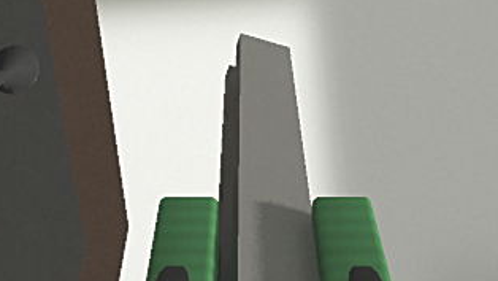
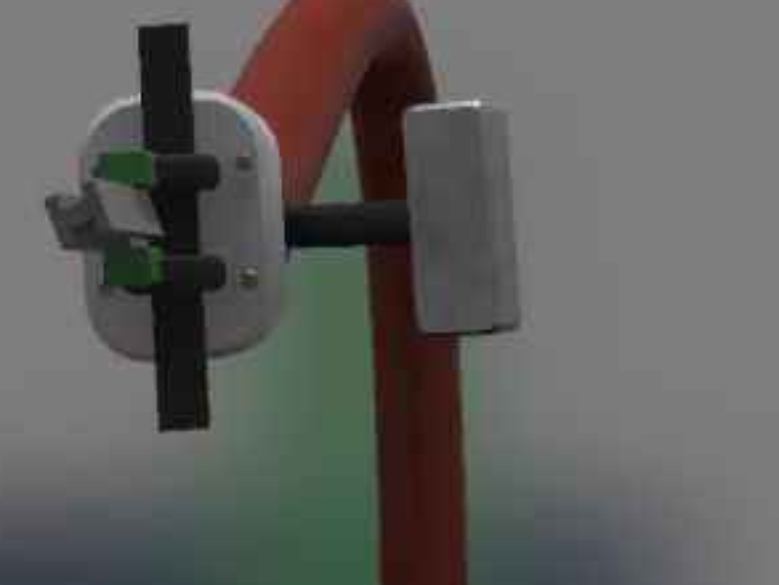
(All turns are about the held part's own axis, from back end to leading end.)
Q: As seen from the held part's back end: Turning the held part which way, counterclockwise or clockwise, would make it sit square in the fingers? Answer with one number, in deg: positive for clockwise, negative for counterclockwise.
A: -18
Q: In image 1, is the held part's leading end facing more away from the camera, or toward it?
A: away
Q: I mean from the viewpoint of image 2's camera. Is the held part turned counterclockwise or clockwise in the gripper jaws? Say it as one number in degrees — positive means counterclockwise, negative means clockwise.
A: 18
